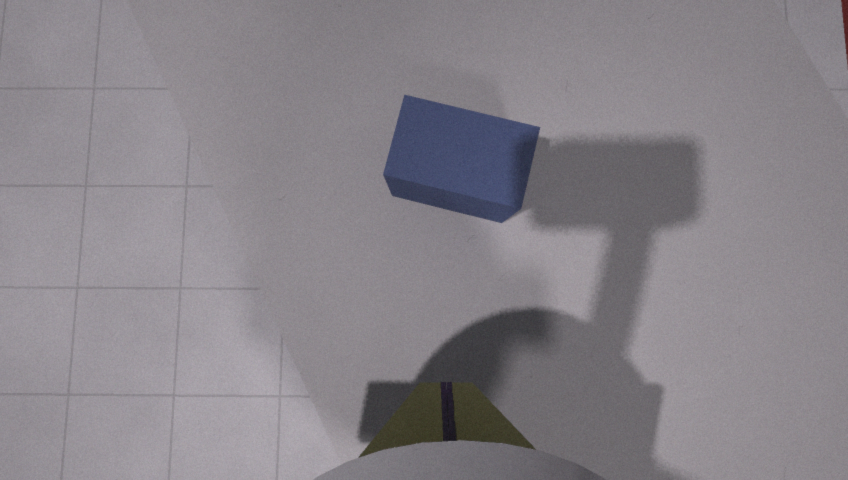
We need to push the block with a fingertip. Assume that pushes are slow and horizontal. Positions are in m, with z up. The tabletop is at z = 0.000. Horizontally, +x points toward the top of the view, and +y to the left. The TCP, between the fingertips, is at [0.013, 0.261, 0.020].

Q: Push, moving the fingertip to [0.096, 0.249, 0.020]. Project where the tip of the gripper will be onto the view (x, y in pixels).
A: [480, 127]

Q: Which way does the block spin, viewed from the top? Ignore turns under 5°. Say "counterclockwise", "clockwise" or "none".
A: counterclockwise

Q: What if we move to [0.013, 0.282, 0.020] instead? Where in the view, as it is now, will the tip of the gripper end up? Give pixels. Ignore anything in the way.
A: [377, 388]

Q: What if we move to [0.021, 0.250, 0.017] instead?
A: [479, 359]

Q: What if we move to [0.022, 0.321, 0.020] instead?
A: [249, 355]
